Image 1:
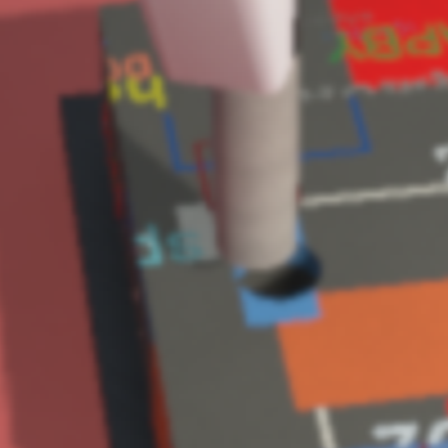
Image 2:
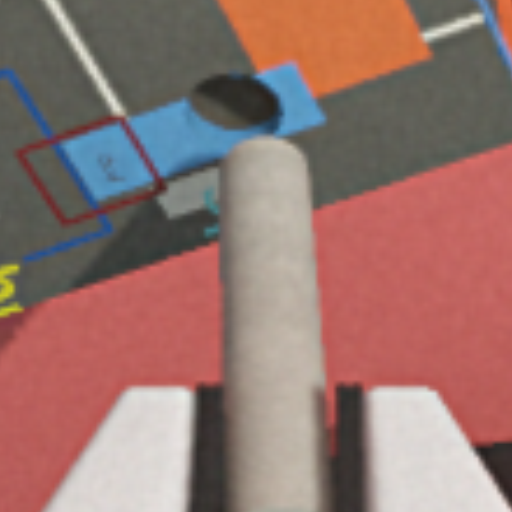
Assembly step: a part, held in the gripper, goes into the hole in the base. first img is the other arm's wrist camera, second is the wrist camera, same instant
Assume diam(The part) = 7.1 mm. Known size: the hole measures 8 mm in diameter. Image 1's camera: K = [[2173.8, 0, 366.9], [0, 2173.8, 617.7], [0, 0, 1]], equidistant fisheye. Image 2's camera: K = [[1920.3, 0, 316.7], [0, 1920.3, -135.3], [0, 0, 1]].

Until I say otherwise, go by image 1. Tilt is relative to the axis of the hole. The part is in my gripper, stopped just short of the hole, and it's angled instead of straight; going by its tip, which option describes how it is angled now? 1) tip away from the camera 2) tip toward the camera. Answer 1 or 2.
1
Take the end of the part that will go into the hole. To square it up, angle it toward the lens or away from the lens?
Toward the lens
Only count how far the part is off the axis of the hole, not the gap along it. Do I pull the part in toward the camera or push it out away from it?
Push it out away from the camera, 2.0 mm.
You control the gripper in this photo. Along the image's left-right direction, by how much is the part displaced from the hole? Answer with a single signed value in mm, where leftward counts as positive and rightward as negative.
+2.1 mm
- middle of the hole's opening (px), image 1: [278, 269]
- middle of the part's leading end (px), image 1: [255, 239]
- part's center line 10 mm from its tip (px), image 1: [254, 158]
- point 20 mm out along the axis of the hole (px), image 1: [282, 100]
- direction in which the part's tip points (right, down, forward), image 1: [-0.03, 0.54, 0.84]
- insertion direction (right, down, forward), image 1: [-0.05, 0.59, 0.81]
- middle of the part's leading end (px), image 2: [262, 173]
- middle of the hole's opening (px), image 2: [233, 112]
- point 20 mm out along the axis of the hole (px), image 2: [223, 283]
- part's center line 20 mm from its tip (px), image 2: [272, 357]
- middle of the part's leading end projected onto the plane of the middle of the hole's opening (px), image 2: [264, 127]
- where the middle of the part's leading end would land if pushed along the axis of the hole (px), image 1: [254, 285]
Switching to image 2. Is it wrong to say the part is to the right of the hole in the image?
No
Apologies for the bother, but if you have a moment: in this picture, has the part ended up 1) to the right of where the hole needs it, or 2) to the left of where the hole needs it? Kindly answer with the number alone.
1
